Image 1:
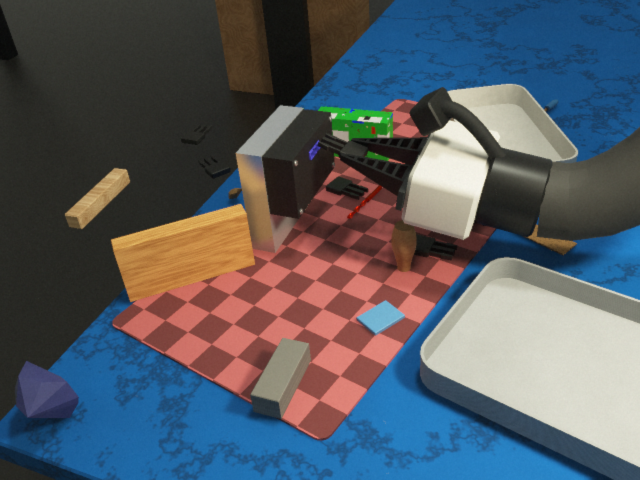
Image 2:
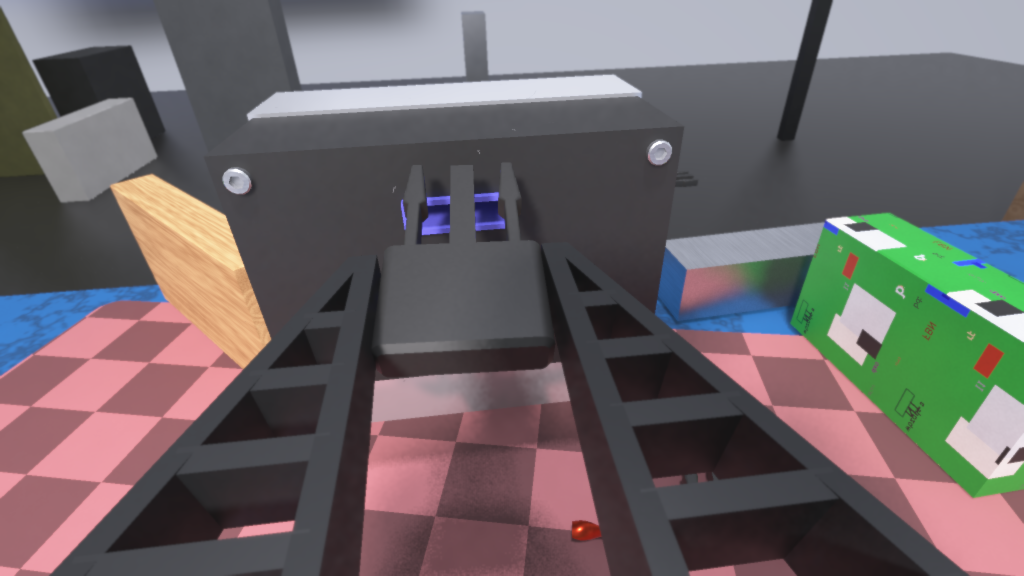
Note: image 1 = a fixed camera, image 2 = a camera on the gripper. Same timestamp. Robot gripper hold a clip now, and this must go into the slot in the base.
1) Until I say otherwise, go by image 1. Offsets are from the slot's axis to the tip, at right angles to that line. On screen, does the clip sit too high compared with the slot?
Yes
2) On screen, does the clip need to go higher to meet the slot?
No
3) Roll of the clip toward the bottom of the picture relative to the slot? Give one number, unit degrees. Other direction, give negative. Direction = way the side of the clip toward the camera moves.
-1
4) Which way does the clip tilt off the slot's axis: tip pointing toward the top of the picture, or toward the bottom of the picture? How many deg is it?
15° up
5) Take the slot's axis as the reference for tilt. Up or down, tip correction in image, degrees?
Down 15°
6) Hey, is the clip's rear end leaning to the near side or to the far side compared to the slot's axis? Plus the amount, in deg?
6° to the far side
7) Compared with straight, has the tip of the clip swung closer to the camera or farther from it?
closer
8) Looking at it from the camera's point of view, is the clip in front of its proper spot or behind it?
front
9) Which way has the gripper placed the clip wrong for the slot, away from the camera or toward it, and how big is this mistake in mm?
Toward the camera, 5 mm.
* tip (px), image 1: (321, 139)
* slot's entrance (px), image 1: (315, 150)
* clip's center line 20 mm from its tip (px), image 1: (339, 147)
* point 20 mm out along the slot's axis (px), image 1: (333, 152)
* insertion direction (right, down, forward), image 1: [-0.93, -0.16, 0.33]
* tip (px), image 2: (462, 174)
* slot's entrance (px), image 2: (459, 215)
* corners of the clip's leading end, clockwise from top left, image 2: (411, 165), (511, 162), (511, 183), (414, 186)
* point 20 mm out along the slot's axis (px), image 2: (462, 256)
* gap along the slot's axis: 7 mm
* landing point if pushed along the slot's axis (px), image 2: (461, 162)
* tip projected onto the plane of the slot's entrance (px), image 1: (315, 138)
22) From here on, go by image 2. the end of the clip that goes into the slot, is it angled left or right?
right
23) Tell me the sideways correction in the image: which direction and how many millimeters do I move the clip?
Left, 1 mm
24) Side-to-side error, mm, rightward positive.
1 mm
